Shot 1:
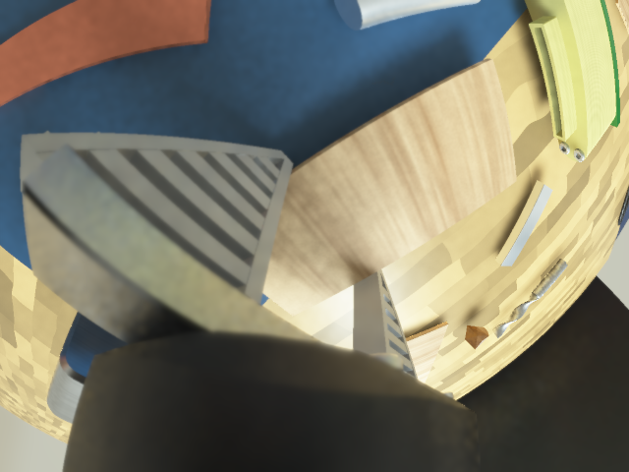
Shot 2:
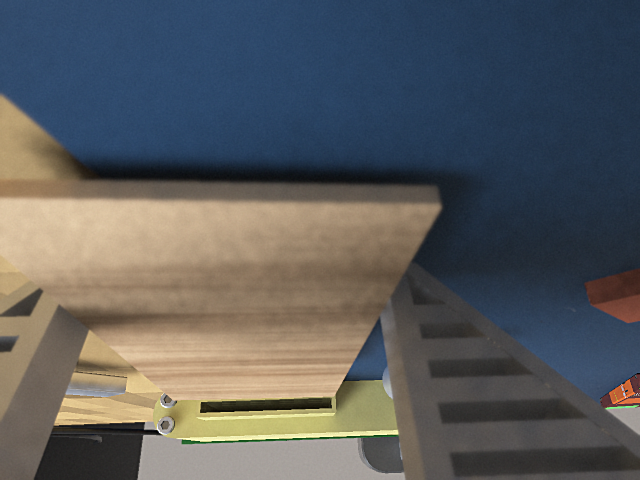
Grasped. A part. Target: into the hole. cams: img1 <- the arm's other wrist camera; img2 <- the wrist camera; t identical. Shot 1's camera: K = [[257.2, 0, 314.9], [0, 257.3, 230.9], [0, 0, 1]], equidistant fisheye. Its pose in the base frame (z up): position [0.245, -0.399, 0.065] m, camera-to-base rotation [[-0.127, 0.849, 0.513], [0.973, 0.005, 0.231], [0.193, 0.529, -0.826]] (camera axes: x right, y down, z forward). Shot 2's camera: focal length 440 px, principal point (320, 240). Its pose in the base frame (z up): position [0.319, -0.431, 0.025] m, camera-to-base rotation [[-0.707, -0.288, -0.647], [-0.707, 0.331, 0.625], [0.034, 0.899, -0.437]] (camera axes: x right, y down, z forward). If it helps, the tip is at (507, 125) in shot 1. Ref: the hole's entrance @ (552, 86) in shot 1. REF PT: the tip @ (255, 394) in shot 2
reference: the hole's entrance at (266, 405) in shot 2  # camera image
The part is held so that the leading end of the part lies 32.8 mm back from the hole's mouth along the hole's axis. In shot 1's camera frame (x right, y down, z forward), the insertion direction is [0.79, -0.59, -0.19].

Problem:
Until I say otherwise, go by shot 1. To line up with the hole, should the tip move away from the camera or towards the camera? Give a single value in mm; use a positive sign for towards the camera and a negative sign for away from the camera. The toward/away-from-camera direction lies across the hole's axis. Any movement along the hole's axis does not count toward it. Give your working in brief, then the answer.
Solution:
Tip at (507, 125), hole at (552, 86)
Gap along the axis ≈ 32.8 mm
Pushed straight in, it lands at (552, 86)
Its miss has a component of 0.3 px towards the camera
Scale that way ≈ 1.76 px/mm
Offset = 0.3 / 1.76 = 0.2 mm
Final answer: -0.2

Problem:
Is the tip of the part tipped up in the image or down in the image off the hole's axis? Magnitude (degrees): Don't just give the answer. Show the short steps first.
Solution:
Tip at (507, 125)
50 mm back along its center line: (380, 204)
If it were straight, that would be at (389, 218)
The difference has a component of 16.4 px up in the image
At about 3.59 px/mm, that's 16.4 / 3.59 = 4.6 mm
Its tail end leans asin(4.6 / 50) = 5° that way, so its tip points down in the image
Final answer: 5° down
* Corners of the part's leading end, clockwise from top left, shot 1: (487, 58), (493, 58), (517, 180), (512, 177)
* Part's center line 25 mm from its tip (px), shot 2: (249, 373)
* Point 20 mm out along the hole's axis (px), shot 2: (259, 398)
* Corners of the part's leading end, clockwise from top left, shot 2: (174, 391), (333, 387), (333, 396), (173, 400)
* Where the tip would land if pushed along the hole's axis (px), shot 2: (266, 405)

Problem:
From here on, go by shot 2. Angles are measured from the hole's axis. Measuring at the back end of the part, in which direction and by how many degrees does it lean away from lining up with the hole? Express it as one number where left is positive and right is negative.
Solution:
-4°

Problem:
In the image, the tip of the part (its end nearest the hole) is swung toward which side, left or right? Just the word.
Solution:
left
